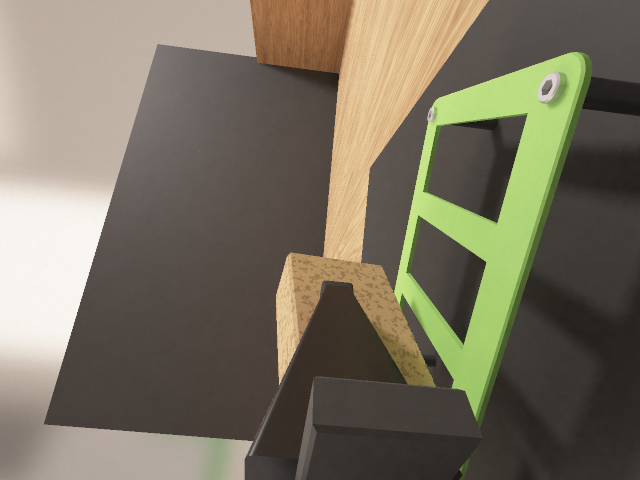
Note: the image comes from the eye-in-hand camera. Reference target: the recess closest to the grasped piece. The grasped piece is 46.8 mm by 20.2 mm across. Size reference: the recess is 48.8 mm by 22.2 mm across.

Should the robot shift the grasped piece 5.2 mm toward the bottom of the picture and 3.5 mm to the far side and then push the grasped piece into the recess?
No. Swing the grasped piece's tail end 12.2° to the far side, pivoting on its leading end. Roll it 17.1° counterclockwise, as seen from its tail end. Then make that move, and push it straight in.

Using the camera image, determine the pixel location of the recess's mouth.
(415, 357)

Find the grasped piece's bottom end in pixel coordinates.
(393, 337)

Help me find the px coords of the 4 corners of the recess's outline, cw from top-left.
(401, 292), (454, 379), (434, 451), (391, 343)

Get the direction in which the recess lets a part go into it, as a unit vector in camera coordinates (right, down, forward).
[0.99, 0.11, 0.05]

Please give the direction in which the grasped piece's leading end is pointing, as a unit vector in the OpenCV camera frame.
[0.96, 0.15, 0.25]

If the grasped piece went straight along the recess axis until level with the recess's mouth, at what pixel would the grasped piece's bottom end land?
(419, 340)

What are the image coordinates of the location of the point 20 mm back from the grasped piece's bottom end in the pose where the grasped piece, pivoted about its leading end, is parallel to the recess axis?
(330, 331)
